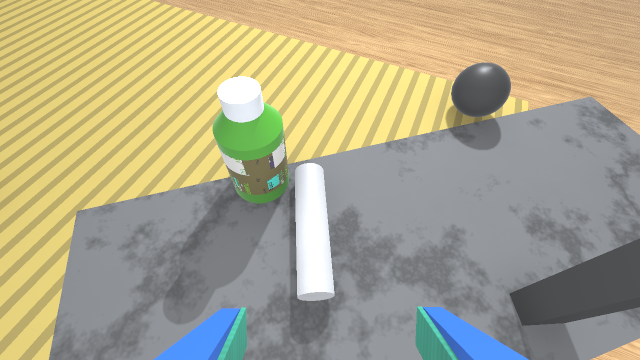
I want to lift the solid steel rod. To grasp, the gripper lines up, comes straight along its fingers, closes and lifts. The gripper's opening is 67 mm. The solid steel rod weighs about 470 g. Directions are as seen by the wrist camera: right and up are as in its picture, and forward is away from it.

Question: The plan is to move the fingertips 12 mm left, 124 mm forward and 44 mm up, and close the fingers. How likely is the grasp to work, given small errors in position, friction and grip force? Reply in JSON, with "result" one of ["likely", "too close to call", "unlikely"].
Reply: {"result": "too close to call"}

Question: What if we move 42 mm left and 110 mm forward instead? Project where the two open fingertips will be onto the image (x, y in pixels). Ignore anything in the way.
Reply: (228, 254) and (314, 254)

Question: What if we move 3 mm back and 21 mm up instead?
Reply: (244, 275) and (418, 275)
